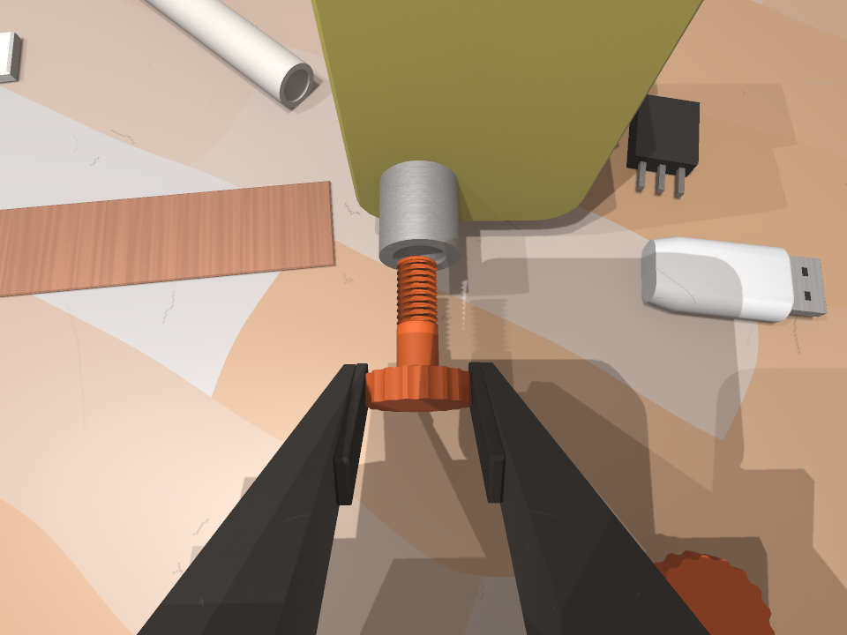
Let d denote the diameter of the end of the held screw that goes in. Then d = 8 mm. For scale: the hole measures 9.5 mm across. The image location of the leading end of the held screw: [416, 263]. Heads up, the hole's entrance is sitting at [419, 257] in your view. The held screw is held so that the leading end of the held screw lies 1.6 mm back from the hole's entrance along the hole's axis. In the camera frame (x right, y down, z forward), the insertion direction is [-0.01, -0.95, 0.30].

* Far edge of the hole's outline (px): [419, 266]
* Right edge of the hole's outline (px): [443, 256]
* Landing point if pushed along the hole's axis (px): [416, 256]
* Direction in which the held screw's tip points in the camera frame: [-0.01, -0.96, 0.30]
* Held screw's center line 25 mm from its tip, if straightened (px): [418, 391]
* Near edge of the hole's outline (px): [419, 246]
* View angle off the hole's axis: 66°
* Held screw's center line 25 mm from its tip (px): [418, 391]
